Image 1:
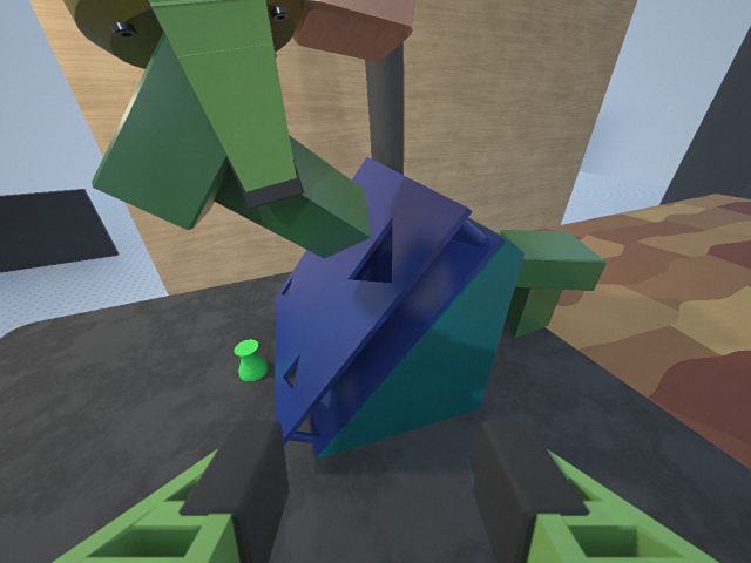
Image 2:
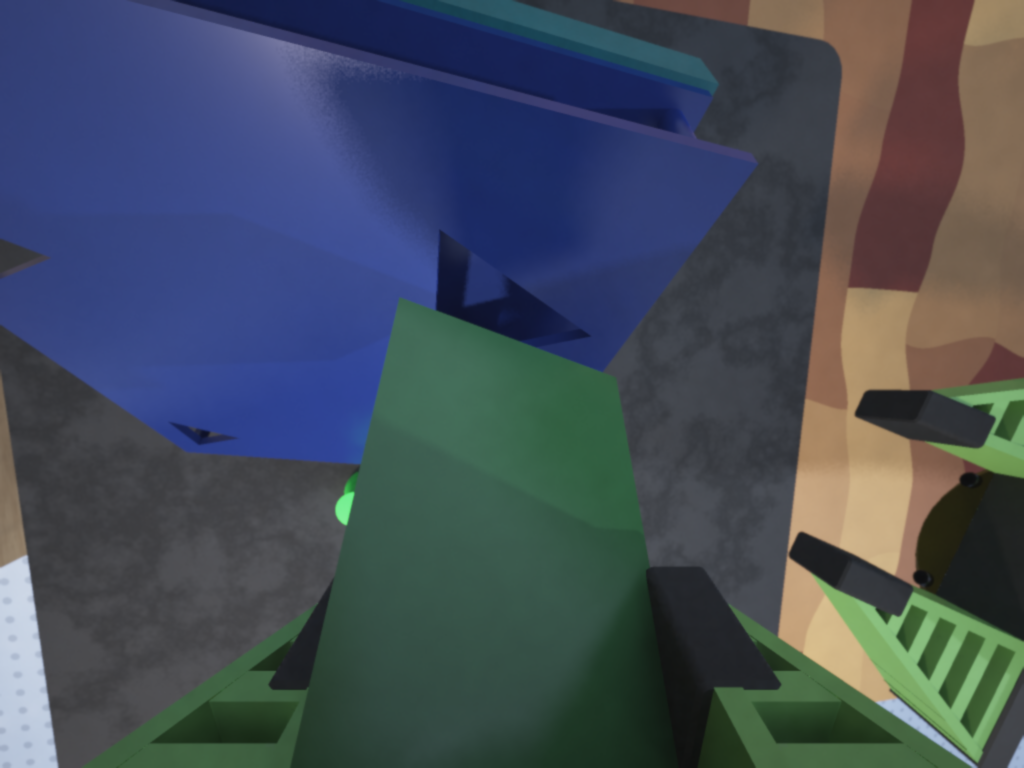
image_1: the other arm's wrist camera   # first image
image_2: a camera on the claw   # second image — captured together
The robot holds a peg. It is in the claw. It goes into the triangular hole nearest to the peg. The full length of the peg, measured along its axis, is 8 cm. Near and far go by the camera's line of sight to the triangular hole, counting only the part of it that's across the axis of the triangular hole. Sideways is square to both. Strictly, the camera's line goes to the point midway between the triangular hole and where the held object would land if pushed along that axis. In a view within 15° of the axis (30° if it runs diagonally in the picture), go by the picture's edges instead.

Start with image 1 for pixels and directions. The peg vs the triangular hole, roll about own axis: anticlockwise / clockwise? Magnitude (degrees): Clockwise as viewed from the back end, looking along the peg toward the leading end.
12° anticlockwise
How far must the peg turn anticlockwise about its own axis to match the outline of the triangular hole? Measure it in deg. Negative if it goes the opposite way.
-12
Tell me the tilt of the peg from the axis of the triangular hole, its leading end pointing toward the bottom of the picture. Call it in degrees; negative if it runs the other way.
0
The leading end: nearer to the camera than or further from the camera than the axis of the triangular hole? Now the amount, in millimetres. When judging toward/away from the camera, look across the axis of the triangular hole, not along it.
1 mm nearer
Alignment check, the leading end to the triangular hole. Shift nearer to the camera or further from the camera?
further
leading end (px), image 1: (351, 228)
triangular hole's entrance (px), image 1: (375, 258)
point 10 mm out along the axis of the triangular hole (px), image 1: (360, 250)
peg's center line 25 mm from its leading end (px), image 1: (305, 199)
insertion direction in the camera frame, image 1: [0.76, 0.40, 0.51]
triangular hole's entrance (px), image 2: (490, 321)
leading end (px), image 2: (491, 377)
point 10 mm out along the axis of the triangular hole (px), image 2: (488, 355)
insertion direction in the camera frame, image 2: [0.00, -0.85, 0.53]
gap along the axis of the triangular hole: 20 mm
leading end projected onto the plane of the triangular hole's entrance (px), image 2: (494, 300)
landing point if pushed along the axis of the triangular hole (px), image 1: (383, 247)
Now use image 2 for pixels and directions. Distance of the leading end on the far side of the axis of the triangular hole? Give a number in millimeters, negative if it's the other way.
-7
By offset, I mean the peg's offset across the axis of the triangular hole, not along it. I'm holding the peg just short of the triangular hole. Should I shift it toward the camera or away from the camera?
I should shift it away from the camera.
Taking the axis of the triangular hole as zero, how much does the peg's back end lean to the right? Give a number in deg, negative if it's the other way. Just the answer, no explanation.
0
